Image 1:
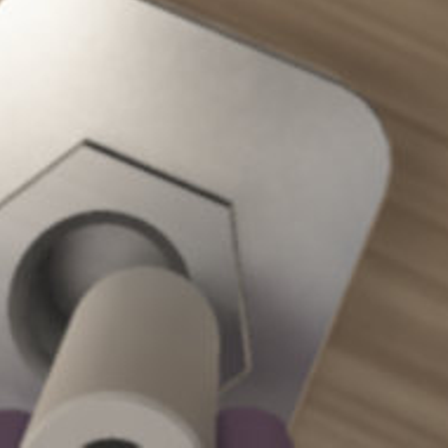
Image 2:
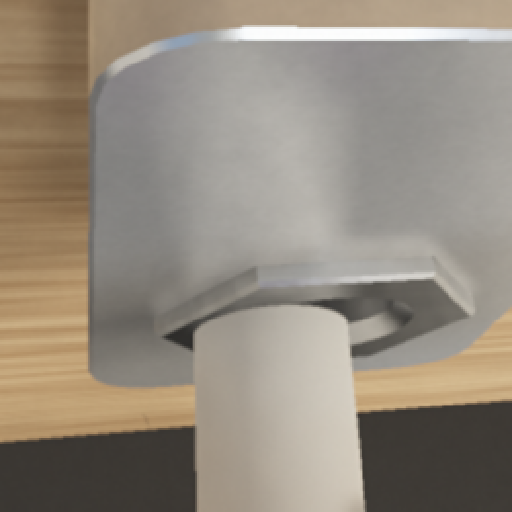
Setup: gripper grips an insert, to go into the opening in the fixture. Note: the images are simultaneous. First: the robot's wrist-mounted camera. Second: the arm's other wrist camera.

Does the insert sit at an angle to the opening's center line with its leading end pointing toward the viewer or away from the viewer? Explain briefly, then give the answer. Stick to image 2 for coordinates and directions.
If it were straight, the insert would be seen about 75° from end-on
It's seen about 72° from end-on
Its tail end leans 75 - 72 = 3° toward the viewer, so its leading end points away from the viewer
=> away

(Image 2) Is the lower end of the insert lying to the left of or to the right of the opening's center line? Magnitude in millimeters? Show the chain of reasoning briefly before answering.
Leading end at (271, 331), opening at (321, 326)
Gap along the axis ≈ 0.5 mm
Pushed straight in, it lands at (270, 325)
Its miss has a component of 50.7 px to the left
Scale that way ≈ 11.69 px/mm
Offset = 50.7 / 11.69 = 4.3 mm
=> left, 4.3 mm

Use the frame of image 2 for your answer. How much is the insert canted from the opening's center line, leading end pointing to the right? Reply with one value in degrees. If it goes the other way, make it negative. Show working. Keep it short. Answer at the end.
Leading end at (271, 331)
10 mm back along its center line: (278, 453)
If it were straight, that would be at (280, 454)
The difference has a component of 1.9 px to the left
At about 12.55 px/mm, that's 1.9 / 12.55 = 0.2 mm
Its tail end leans asin(0.2 / 10) = 1° that way, so its leading end points to the right
=> 1

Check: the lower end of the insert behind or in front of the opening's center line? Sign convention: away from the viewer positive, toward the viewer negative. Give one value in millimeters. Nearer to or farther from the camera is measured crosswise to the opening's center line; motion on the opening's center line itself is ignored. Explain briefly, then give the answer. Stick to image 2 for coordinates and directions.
Image 2: leading end at (271, 331), opening at (321, 326)
Image 1: leading end at (143, 342), opening at (101, 305)
Let g be the gap along the axis, d the offset away from image 2's camera, and s the offset to the right in image 2
s ≈ -4.3 mm
In image 2 it looks -0.1 mm out along the axis: 0.97 g + 0.26 d + 0.01 s = -0.1
In image 1 it looks 1.3 mm out along the axis: 0.27 g - 0.95 d + 0.17 s = 1.3
Solving: g = 0.5 mm, d = -2.0 mm
=> -2.0
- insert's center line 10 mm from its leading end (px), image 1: (134, 386)
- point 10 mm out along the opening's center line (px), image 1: (86, 338)
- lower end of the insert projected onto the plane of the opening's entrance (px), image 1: (144, 340)
